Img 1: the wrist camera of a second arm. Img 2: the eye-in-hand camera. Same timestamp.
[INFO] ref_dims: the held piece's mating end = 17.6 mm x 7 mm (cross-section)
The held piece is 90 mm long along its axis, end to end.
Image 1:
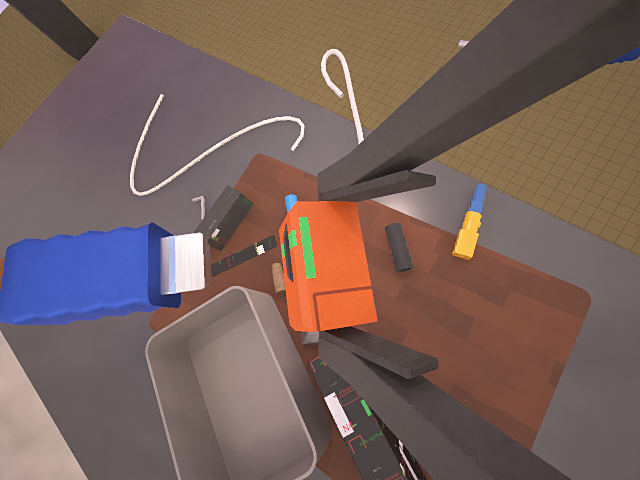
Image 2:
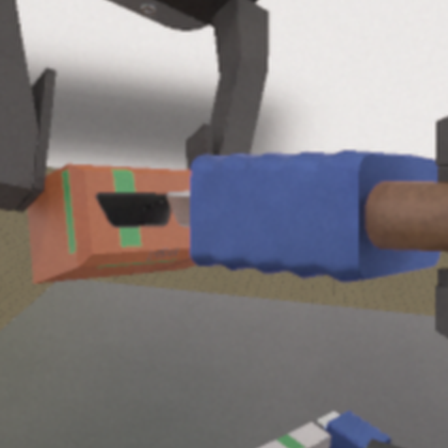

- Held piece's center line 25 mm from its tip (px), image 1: (123, 273)
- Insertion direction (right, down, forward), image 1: [0.95, -0.06, 0.32]
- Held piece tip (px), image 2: (204, 208)
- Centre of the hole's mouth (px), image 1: (287, 254)
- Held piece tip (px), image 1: (207, 261)
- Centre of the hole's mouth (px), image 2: (138, 209)
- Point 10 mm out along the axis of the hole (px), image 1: (255, 256)
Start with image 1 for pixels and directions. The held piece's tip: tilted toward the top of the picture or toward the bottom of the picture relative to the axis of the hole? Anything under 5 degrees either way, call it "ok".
ok
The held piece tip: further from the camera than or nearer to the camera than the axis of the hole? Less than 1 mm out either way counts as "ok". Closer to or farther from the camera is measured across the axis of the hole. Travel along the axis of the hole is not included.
Further
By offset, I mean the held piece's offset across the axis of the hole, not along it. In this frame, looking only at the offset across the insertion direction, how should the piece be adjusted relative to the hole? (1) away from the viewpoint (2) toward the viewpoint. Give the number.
2
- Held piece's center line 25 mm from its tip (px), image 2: (290, 210)
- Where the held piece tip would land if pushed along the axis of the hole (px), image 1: (284, 255)
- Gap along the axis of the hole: 24.2 mm
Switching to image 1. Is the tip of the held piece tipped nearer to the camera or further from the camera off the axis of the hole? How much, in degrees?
15 degrees nearer
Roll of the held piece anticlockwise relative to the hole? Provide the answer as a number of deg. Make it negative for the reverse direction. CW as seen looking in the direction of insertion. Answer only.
2
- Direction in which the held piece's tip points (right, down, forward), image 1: [0.99, -0.13, 0.07]
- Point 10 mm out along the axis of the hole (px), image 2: (164, 198)
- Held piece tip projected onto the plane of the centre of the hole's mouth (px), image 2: (138, 234)
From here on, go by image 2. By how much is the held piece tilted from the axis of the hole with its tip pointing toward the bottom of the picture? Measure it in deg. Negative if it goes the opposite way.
-14
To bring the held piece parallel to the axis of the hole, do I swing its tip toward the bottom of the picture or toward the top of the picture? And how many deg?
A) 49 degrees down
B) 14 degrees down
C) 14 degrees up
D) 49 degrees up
B
